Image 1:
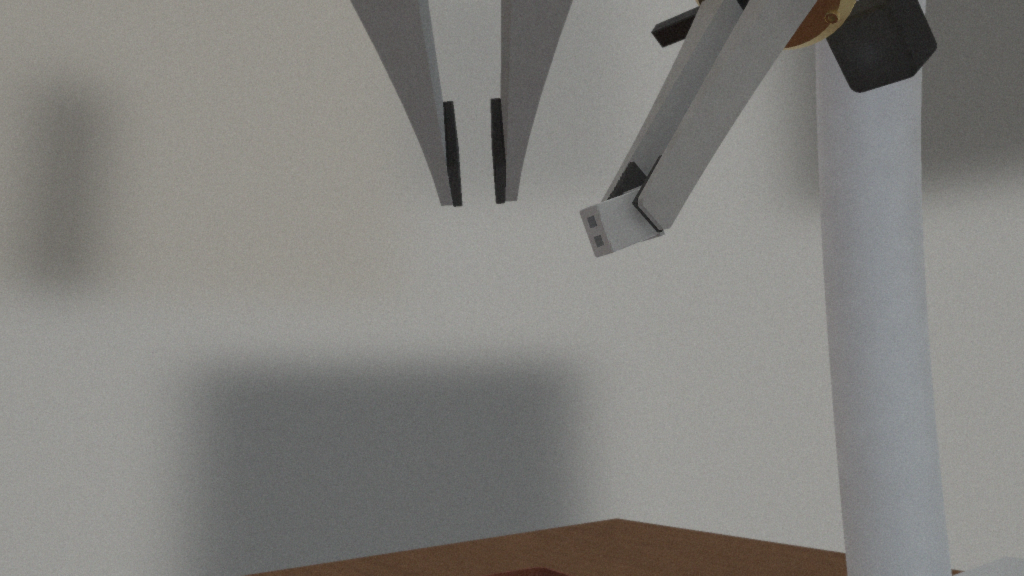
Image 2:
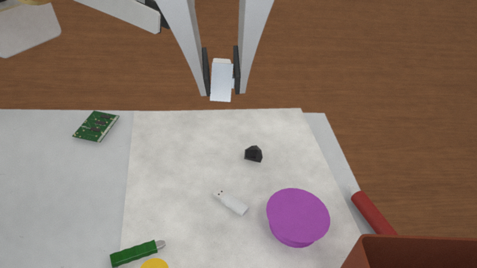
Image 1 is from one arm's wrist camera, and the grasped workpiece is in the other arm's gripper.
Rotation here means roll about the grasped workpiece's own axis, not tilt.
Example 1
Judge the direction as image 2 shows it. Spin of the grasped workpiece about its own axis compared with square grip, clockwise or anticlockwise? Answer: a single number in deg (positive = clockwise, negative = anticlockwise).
8
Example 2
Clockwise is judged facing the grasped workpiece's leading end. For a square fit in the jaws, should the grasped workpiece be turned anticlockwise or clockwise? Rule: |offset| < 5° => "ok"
clockwise
